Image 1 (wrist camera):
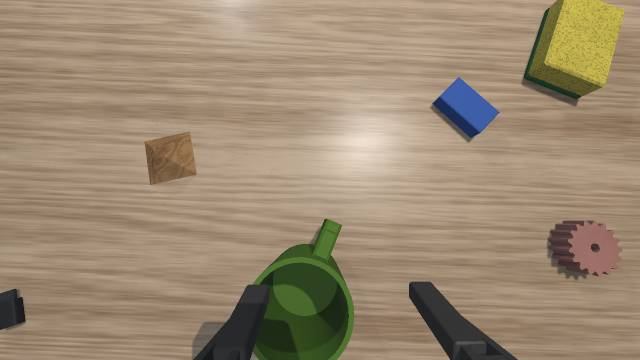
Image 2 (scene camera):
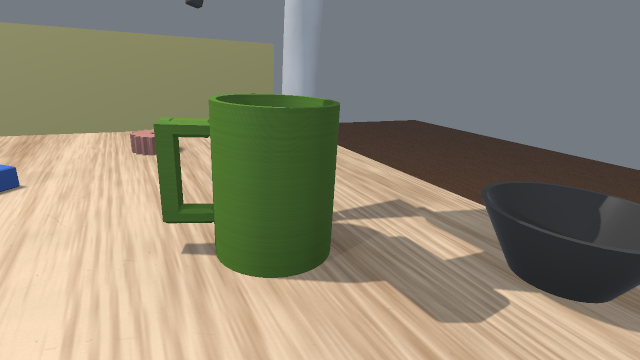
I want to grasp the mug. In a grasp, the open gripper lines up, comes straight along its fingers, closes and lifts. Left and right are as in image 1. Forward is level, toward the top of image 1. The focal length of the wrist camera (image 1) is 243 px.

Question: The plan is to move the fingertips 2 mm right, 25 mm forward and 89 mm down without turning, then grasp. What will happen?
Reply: It's held firmly, and lifts cleanly.

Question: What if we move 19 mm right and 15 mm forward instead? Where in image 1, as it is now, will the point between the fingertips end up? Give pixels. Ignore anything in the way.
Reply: (380, 255)

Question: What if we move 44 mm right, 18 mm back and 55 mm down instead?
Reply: (397, 296)

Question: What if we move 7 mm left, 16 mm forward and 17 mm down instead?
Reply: (322, 249)

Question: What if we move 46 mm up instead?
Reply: (355, 341)

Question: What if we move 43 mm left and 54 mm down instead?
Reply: (267, 267)

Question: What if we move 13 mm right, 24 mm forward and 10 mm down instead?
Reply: (362, 235)

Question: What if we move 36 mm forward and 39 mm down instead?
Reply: (332, 213)
